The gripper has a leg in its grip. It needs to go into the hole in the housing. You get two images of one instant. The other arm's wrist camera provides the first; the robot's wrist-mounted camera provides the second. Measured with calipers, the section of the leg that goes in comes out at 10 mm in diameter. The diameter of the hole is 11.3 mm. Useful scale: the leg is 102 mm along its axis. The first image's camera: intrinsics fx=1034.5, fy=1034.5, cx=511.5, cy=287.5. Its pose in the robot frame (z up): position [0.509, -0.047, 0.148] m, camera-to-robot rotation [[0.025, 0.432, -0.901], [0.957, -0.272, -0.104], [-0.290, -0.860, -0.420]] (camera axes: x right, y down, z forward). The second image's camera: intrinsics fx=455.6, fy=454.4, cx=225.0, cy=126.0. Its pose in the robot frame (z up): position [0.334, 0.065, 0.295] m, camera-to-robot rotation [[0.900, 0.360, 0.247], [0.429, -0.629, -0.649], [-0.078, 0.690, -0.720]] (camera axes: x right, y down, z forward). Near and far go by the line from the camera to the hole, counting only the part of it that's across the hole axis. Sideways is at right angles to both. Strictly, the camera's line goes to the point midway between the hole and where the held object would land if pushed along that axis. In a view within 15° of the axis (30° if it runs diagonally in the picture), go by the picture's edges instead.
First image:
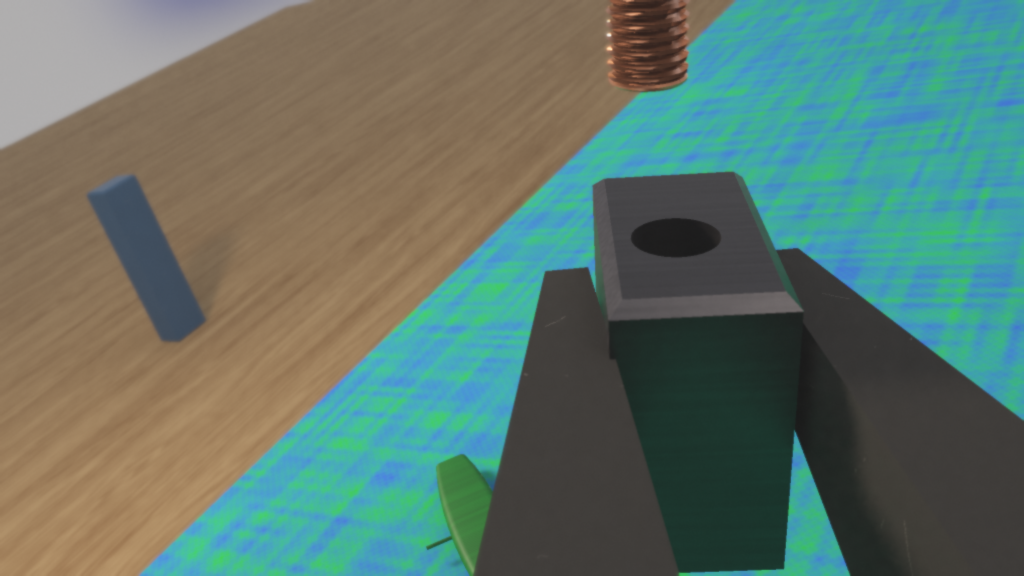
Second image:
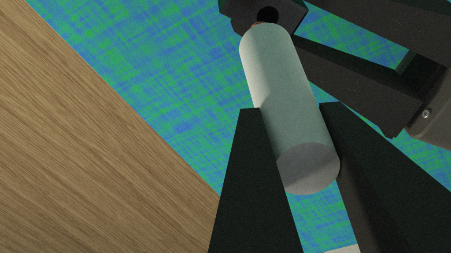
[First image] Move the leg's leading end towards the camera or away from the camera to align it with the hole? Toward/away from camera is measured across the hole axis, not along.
Towards
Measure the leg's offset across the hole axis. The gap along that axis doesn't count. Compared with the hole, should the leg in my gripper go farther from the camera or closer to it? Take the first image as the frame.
It should go closer to the camera.
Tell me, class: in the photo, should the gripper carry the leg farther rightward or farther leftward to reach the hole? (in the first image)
It should carry it farther rightward.
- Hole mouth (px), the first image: [675, 237]
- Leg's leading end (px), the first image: [647, 80]
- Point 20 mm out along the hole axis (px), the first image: [676, 82]
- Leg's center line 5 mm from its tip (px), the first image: [647, 40]
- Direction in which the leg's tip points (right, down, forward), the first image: [0.07, 0.88, 0.48]
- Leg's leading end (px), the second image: [259, 31]
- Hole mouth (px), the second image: [267, 17]
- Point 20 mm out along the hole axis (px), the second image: [273, 32]
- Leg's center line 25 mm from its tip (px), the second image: [267, 53]
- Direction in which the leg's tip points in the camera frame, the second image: [-0.06, -0.55, 0.83]
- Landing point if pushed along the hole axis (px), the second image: [255, 17]
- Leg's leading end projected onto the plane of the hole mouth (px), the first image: [648, 219]
